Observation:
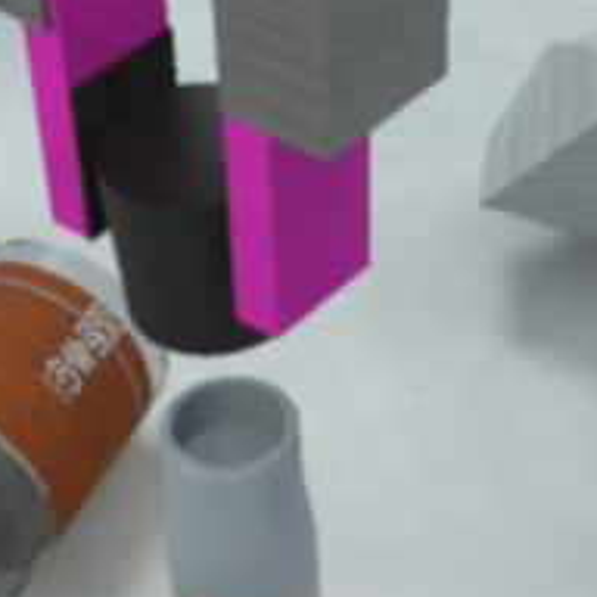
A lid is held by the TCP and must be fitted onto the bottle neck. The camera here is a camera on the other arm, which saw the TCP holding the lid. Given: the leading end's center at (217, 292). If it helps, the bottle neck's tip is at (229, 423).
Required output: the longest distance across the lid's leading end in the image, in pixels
183 px
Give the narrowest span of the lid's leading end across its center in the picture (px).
125 px
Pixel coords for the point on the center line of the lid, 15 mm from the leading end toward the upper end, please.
(204, 214)
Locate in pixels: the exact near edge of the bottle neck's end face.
(234, 472)
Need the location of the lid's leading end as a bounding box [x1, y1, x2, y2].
[127, 231, 308, 358]
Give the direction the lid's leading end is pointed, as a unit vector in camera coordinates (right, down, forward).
[0.10, 0.65, 0.75]
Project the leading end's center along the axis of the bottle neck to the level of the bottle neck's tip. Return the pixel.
(226, 375)
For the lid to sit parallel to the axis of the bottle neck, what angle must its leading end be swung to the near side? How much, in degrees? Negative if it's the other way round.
1
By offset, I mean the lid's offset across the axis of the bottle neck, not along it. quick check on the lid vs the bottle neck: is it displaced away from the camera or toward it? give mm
away from the camera, 10.2 mm
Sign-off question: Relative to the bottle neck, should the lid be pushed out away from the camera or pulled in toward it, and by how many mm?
In toward the camera, 10.2 mm
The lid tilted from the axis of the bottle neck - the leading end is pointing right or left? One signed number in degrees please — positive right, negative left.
3
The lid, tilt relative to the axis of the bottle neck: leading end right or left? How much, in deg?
right, 3°
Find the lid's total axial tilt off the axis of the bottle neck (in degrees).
3°
